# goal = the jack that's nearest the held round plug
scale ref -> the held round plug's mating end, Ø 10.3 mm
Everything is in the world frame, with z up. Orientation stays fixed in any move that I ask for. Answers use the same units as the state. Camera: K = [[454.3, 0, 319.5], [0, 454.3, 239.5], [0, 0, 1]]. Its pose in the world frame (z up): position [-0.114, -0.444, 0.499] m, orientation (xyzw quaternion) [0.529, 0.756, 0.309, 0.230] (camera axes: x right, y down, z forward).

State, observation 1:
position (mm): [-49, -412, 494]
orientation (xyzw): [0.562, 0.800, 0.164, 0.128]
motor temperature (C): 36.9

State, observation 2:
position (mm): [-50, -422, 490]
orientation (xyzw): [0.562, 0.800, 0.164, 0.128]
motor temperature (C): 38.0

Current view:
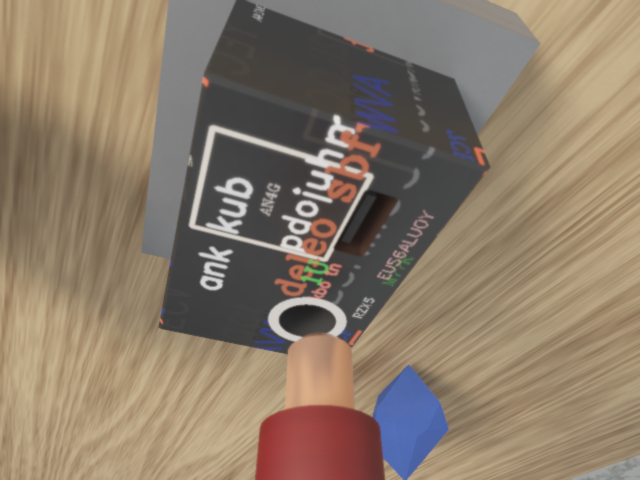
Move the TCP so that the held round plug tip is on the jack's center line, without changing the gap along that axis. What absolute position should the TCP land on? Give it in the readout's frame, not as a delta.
[-45, -423, 490]
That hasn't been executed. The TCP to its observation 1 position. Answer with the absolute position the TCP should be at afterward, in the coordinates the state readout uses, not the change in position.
[-49, -412, 494]
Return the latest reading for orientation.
[0.562, 0.800, 0.164, 0.128]
